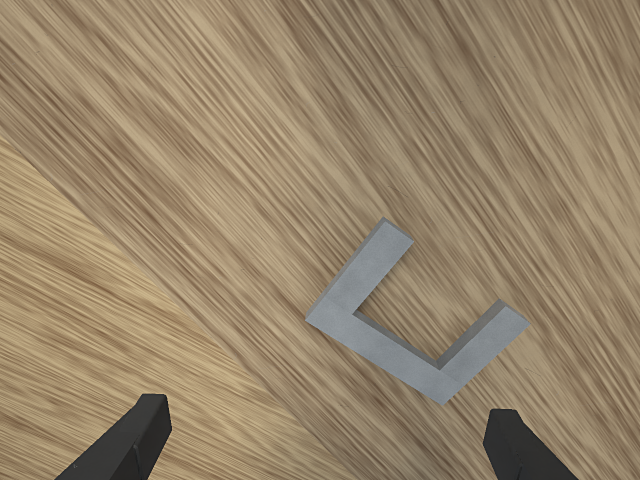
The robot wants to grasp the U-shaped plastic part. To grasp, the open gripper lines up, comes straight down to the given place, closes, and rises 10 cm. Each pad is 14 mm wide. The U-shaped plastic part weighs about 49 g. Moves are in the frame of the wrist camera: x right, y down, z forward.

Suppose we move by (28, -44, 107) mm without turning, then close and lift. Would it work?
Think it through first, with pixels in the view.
Open fingertips: (282, 265) and (454, 270)
Their height above the table: 6 mm
Way in: clear.
The fingers overlap it by 4 mm from their tips.
Width at the pads: 36 mm
Once gripped, the pads press on it head-on.
Weight: about 49 g
Center of mass: (405, 327), 52 mm horizontally from the middle of where it's gripped
The pads can hold that.
Answer: Yes
